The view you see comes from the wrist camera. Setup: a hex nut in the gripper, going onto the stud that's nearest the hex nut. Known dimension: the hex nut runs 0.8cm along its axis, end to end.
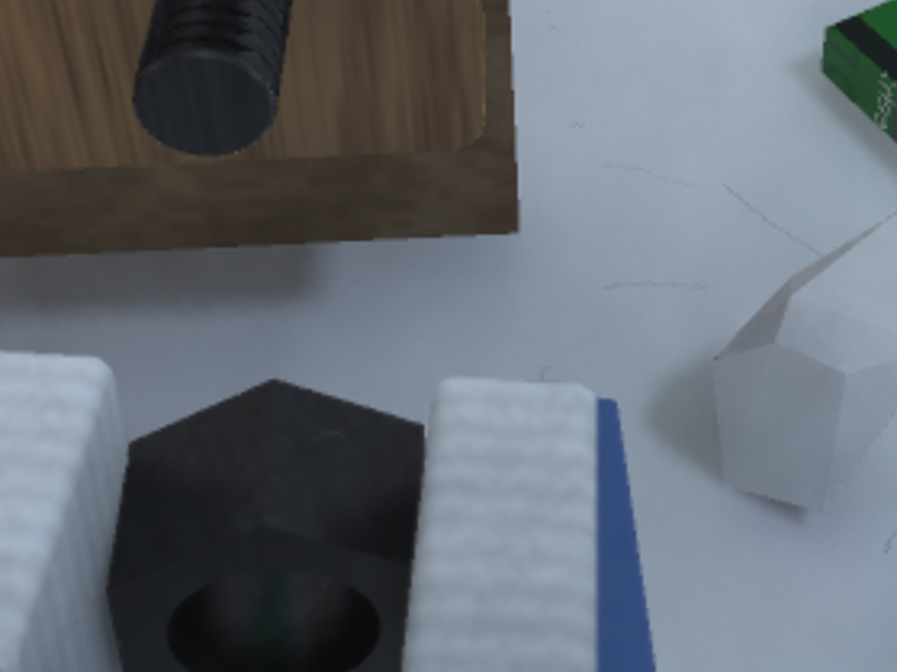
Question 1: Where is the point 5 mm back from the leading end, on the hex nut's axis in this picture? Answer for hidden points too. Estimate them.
(278, 567)

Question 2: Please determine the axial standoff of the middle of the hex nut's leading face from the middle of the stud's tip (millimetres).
24 mm

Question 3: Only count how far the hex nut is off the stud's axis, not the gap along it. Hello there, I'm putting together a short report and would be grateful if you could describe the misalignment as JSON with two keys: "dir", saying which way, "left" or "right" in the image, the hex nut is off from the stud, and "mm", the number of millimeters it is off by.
{"dir": "right", "mm": 8}

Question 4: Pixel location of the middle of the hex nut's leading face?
(283, 480)

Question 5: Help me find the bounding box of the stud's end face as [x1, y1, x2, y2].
[131, 54, 274, 158]

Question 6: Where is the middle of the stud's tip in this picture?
(203, 107)

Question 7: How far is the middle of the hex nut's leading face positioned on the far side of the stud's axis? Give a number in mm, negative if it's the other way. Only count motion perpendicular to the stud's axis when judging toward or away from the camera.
4

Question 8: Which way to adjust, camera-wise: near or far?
Near.

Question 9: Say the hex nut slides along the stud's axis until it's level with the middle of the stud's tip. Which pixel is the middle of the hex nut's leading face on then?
(317, 168)

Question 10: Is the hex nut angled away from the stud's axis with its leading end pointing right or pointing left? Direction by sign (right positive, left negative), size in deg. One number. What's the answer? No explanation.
-3

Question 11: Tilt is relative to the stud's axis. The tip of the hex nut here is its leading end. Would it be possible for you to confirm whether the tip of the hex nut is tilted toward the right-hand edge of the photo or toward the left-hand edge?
It is tilted toward the left-hand edge.
